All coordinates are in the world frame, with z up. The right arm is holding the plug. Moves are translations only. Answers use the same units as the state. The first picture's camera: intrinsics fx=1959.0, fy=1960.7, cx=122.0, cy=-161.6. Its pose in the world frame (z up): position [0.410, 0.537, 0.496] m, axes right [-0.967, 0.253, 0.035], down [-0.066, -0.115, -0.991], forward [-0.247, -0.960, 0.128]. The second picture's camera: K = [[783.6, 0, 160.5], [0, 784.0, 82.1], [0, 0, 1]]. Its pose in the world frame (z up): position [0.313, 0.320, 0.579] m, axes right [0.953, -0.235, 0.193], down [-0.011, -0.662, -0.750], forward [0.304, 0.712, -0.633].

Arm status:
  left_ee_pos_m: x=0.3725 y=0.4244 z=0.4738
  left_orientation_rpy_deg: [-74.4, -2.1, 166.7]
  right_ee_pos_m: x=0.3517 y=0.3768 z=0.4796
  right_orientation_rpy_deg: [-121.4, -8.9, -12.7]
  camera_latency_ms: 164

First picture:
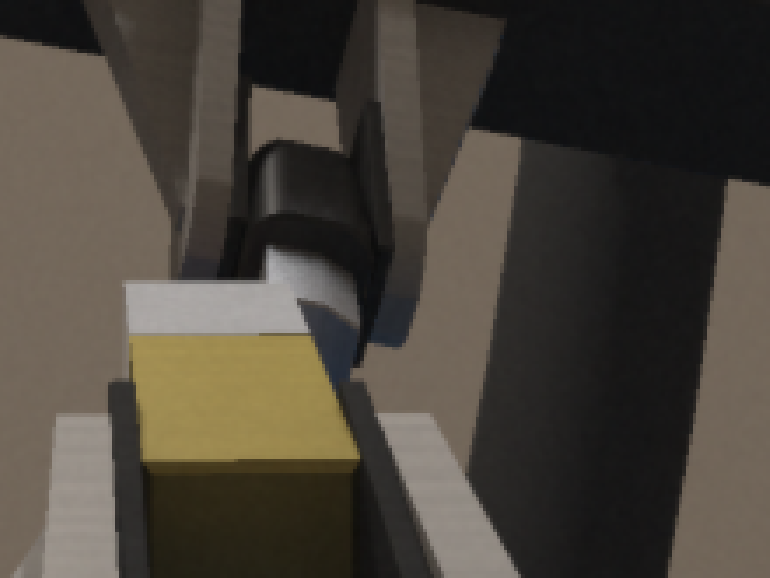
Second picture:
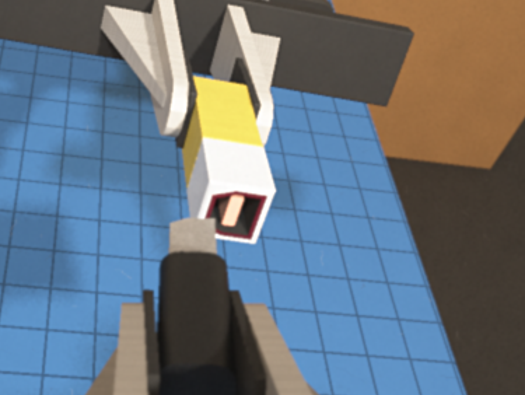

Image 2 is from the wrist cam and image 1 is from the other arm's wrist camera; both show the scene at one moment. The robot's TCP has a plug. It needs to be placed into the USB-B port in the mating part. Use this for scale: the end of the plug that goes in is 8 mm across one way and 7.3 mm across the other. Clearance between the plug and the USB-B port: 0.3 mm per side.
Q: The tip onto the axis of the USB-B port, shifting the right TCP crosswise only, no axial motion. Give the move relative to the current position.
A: x=0.0078 y=-0.0016 z=0.0008
